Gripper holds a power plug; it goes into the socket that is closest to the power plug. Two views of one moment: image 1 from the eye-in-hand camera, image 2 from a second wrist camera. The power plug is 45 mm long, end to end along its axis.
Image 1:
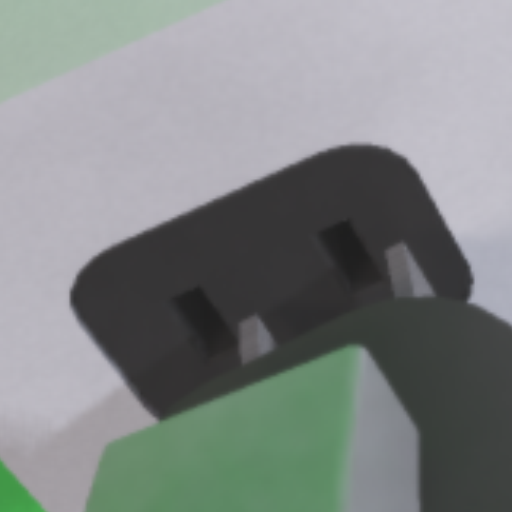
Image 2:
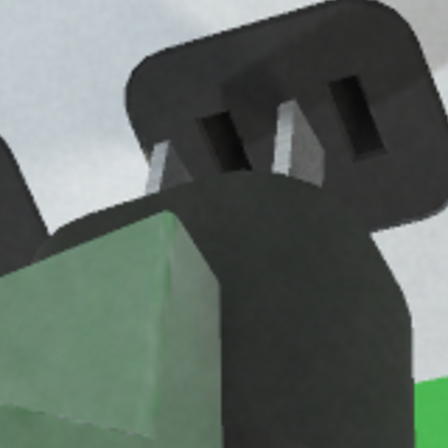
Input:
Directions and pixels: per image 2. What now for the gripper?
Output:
Tilt the power plug's tail end 7° left and 9° towards the camera, pivoting on its leading end. Twist it 3° clockwise, as seen from its tail end. Shift the power plug 4.3 mm right and 1.3 mm towards the camera. Then slide it straight in.

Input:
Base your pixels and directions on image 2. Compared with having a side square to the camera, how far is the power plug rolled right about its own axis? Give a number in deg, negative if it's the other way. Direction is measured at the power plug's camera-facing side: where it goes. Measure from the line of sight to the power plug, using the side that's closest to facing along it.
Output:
-32

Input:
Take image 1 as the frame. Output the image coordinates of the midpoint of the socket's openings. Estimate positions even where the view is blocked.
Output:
(277, 293)

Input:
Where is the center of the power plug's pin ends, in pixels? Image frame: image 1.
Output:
(339, 308)

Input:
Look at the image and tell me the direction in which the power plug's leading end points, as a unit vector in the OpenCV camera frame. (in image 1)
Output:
[-0.11, -0.34, 0.93]

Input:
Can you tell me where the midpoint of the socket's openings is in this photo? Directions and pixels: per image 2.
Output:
(291, 134)

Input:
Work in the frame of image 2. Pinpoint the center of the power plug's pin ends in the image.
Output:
(239, 145)

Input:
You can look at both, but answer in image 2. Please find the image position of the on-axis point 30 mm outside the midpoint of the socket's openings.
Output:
(235, 332)

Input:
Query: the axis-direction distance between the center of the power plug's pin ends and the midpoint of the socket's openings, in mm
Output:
2.7

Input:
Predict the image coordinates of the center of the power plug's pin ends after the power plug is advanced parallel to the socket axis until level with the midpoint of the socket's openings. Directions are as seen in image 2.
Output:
(243, 131)

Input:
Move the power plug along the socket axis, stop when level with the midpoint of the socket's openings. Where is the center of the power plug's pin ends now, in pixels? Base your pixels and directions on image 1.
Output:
(333, 284)

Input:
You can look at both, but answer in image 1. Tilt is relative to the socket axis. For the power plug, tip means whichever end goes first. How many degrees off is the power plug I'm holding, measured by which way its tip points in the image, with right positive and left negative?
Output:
3°

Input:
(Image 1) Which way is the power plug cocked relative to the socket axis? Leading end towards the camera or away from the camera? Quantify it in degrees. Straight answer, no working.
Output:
12° away

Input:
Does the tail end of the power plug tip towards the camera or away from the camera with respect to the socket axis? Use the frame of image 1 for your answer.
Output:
towards
